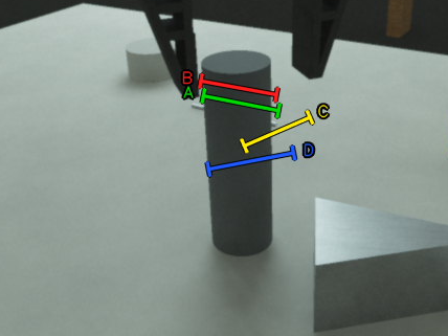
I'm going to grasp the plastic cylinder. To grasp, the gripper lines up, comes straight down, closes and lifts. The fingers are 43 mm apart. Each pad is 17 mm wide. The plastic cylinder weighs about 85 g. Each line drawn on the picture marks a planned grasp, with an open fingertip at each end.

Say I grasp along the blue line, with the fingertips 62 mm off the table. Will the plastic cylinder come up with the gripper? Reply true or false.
false
